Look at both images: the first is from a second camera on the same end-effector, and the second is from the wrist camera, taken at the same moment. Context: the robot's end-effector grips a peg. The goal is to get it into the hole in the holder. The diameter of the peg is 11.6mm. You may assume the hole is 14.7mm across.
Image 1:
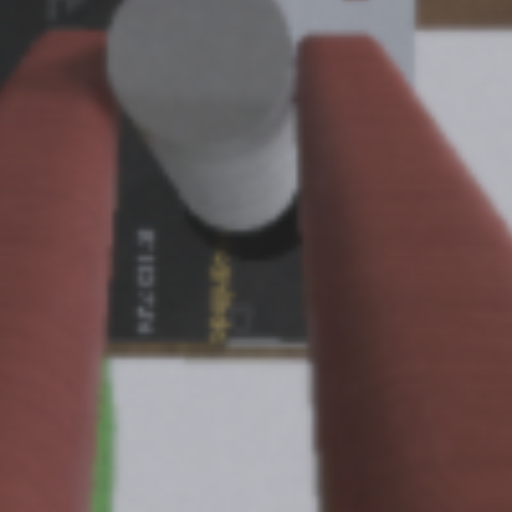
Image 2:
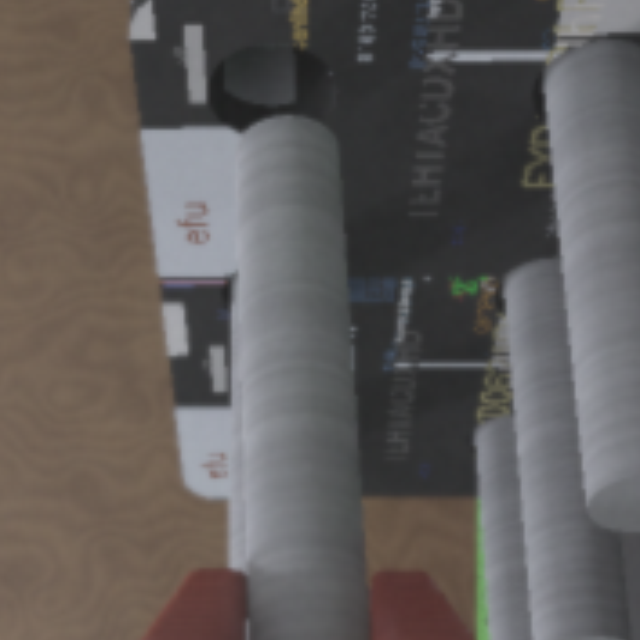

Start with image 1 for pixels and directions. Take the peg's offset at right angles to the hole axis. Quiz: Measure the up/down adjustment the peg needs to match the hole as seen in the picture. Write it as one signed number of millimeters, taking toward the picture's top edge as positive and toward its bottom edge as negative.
-0.8 mm
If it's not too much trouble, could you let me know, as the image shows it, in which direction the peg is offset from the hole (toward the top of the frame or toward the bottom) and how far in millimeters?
Toward the top of the frame, 0.8 mm
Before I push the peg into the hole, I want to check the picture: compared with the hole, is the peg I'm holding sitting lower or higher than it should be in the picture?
higher
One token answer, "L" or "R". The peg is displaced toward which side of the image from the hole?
L
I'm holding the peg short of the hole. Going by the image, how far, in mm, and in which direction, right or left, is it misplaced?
1.6 mm, left
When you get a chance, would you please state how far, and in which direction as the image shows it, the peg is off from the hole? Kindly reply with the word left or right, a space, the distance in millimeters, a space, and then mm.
left 1.6 mm
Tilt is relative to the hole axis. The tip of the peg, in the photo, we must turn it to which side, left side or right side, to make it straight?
left
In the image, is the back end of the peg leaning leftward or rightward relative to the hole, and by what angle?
Leftward, 2°
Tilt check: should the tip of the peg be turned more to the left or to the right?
left
